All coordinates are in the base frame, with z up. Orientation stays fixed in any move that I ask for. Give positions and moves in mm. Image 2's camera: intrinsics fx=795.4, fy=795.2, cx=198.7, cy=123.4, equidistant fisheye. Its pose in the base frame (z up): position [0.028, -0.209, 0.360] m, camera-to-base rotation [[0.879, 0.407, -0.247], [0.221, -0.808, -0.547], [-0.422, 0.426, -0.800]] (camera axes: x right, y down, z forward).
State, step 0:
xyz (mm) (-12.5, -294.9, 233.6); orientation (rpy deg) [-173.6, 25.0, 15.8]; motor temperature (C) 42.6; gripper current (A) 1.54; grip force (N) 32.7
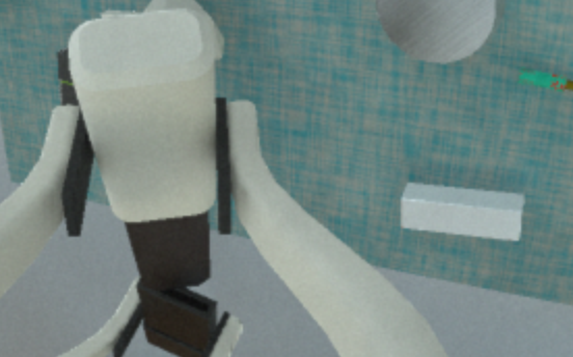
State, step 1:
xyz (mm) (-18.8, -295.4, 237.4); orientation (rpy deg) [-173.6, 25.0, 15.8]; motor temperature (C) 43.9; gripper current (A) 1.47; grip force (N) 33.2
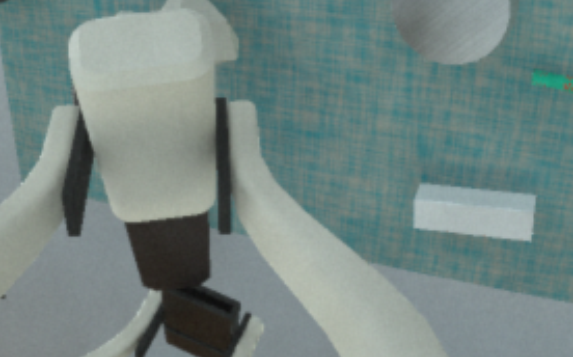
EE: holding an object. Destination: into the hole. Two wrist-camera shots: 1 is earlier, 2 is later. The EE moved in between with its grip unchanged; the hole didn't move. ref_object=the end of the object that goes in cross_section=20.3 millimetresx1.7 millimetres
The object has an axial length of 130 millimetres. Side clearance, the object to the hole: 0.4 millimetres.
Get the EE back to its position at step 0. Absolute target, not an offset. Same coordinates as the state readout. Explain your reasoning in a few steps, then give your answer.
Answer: Now at (-18.8, -295.4, 237.4)
Move by (6.3, 0.5, -3.8)
x: -18.8 + 6.3 = -12.5
y: -295.4 + 0.5 = -294.9
z: 237.4 - 3.8 = 233.6
Answer: (-12.5, -294.9, 233.6)
